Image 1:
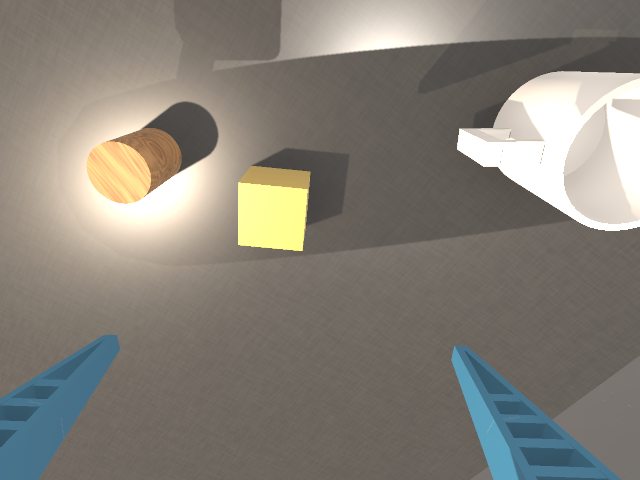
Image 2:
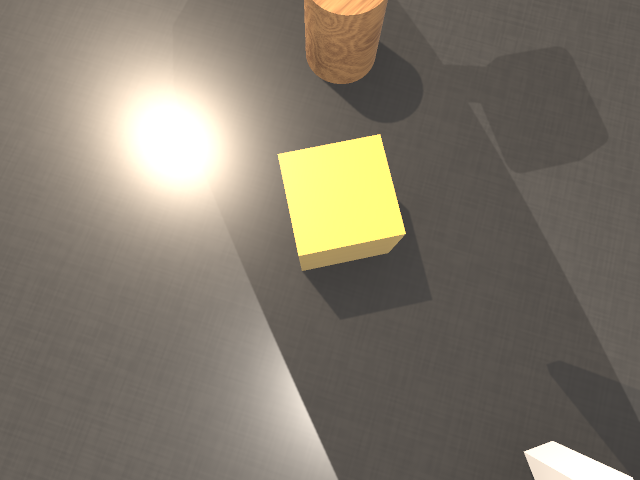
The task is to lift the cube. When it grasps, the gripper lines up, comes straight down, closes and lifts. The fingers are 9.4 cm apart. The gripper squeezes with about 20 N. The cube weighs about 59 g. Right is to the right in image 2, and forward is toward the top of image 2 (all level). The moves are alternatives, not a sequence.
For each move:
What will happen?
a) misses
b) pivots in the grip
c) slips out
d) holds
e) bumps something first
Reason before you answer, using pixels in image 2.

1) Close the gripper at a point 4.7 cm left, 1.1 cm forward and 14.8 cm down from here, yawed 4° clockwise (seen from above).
Open fingertips: (247, 119) and (290, 336)
Their height above the table: 2.1 cm
Way in: clear.
Between the pads: nothing. They close 0.7 cm to the side of it.
Answer: a

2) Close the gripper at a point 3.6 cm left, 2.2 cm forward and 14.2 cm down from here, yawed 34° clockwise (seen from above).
Open fingertips: (254, 304) and (328, 93)
Their height above the table: 2.7 cm
Way in: clear.
The fingers overlap it by 1.3 cm from their tips.
They meet a corner or a slope.
That's too steep for friction to hold.
Answer: c

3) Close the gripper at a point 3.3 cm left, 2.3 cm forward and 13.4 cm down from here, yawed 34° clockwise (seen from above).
Open fingertips: (259, 299) and (336, 80)
Their height above the table: 3.5 cm
Way in: clear.
The fingers overlap it by 0.6 cm from their tips.
They meet a corner or a slope.
That's too steep for friction to hold.
Answer: c

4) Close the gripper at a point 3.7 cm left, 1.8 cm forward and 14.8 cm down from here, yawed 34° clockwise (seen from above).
Open fingertips: (254, 315) and (325, 108)
Their height above the table: 2.1 cm
Way in: clear.
The fingers overlap it by 2.0 cm from their tips.
They meet a corner or a slope.
That's too steep for friction to hold.
Answer: c

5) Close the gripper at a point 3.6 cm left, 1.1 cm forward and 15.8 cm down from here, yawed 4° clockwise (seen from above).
Open fingertips: (274, 129) and (317, 334)
Their height above the table: 1.1 cm
Way in: clear.
The fingers overlap it by 2.9 cm from their tips.
Width at the pads: 4.0 cm
Once gripped, the pads press on it head-on.
Weight: about 59 g
Center of mass: (337, 208), 2.0 cm horizontally from the middle of where it's gripped
The pads can hold that.
Answer: d

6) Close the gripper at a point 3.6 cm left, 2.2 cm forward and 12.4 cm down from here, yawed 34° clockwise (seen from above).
Open fingertips: (247, 301) and (330, 68)
Their height above the table: 4.5 cm
Way in: clear.
Between the pads: nothing. They close 0.5 cm short of it.
Answer: a
